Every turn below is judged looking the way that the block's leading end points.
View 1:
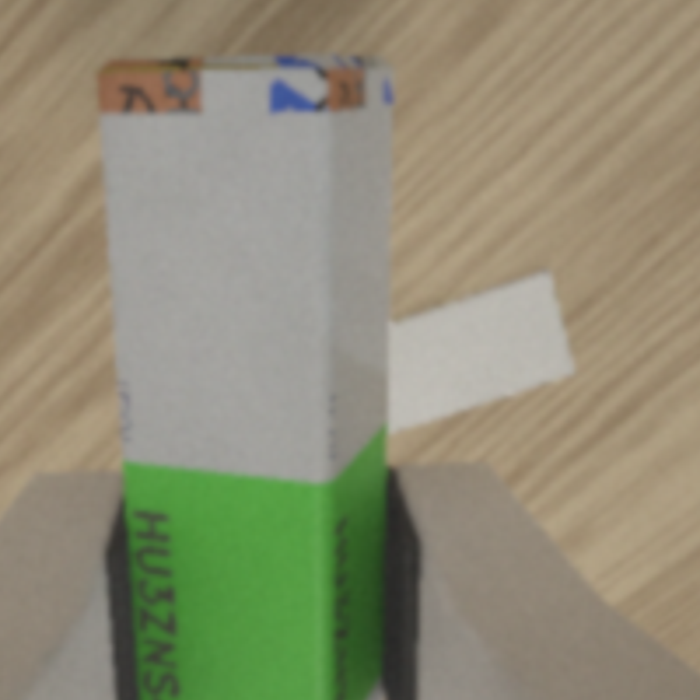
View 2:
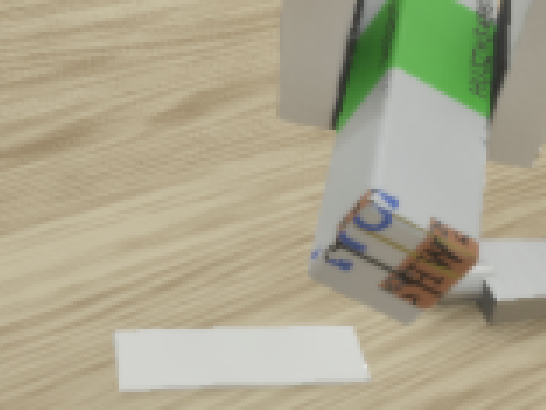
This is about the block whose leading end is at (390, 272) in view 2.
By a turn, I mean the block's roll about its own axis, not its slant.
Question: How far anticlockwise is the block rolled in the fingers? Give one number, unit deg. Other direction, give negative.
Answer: +22
